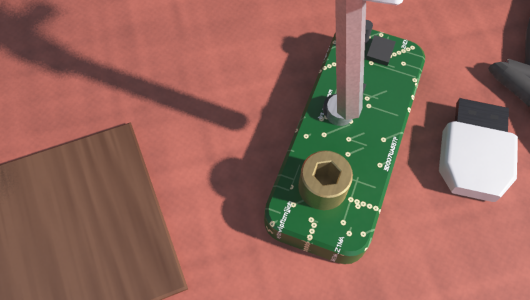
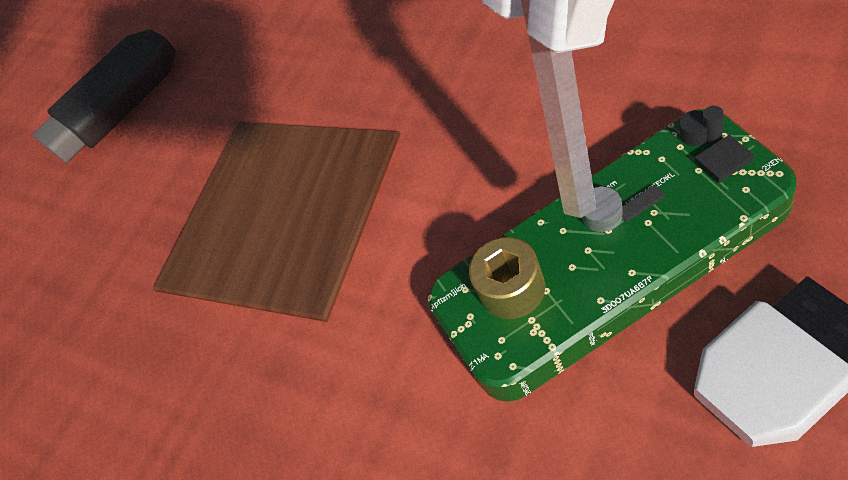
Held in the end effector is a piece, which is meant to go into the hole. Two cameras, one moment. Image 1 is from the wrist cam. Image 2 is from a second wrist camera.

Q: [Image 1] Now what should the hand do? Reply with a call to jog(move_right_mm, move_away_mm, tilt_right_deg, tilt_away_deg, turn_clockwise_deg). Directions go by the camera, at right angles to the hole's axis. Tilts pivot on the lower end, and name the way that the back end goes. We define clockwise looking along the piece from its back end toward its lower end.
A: jog(-0.8, -16.9, 11, -8, -1)

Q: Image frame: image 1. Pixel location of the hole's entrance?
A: [327, 173]

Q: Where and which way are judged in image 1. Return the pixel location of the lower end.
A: [349, 111]

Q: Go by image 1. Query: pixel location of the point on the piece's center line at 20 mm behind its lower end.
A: [350, 51]

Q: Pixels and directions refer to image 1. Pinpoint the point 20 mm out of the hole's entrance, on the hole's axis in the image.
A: [339, 133]

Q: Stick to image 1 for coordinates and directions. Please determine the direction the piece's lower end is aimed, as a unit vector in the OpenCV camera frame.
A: [0.11, 0.61, 0.79]

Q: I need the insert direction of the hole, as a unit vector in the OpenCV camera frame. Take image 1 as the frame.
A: [-0.03, 0.45, 0.89]

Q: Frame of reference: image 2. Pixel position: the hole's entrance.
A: [502, 266]

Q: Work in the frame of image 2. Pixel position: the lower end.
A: [579, 207]

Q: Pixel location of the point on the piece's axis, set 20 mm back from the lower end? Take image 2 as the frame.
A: [563, 115]

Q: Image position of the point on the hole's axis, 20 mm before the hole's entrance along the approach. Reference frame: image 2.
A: [476, 203]

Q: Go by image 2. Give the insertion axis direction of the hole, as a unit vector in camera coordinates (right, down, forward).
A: [0.29, 0.51, 0.81]

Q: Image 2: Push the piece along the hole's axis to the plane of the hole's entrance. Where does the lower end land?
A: [581, 214]

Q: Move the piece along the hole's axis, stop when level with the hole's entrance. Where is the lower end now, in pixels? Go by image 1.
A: [348, 116]

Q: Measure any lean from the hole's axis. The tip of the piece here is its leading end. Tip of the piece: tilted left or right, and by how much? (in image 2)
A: Left by 3°
